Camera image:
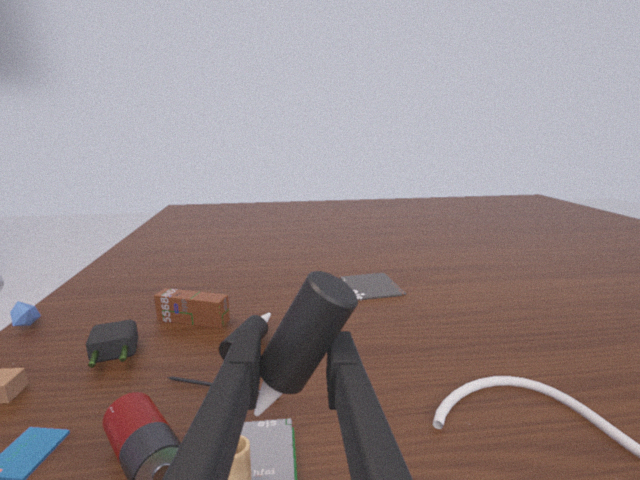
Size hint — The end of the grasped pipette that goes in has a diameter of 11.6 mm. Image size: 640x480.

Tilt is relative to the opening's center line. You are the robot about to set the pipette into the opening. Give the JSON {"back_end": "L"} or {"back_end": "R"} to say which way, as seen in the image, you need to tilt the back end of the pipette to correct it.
{"back_end": "L"}
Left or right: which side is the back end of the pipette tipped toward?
Right
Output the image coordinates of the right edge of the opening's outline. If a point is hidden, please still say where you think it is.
[246, 443]
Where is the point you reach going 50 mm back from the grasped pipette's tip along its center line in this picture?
[315, 317]
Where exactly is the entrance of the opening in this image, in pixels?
[230, 445]
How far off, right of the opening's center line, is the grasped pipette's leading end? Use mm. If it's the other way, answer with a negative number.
11.0
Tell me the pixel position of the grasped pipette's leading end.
[256, 413]
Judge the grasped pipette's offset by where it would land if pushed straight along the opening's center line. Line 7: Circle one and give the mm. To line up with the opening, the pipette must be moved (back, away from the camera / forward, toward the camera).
Back, away from the camera, 5.8 mm
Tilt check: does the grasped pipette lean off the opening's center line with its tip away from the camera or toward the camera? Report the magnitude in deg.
Away, 20°
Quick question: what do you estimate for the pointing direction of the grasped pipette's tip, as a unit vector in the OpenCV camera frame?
[-0.47, 0.82, 0.31]
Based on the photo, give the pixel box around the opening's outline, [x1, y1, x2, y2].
[213, 435, 246, 456]
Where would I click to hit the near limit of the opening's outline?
[230, 456]
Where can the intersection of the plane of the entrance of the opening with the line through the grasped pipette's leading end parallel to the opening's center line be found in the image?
[258, 450]
